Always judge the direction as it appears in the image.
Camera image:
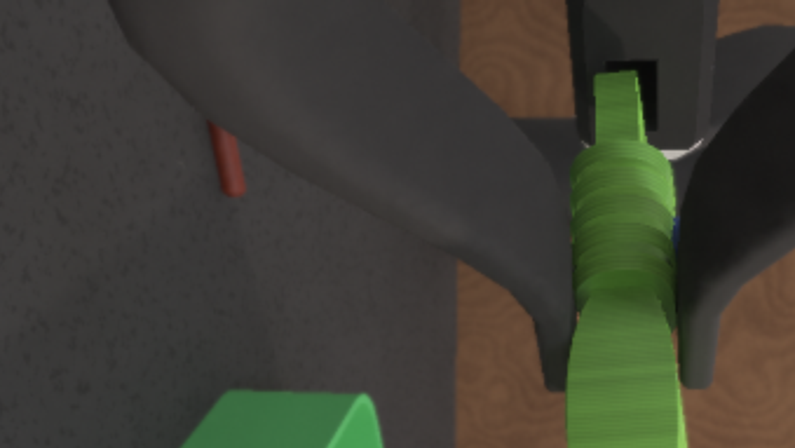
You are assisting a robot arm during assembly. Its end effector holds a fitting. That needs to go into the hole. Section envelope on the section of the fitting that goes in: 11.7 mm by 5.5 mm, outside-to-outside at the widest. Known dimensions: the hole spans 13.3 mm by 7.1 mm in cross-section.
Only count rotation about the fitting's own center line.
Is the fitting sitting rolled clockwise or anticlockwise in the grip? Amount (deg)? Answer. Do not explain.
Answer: Anticlockwise, 6 degrees
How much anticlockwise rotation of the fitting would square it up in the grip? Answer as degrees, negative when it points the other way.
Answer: -6
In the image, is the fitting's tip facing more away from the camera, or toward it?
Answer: Away
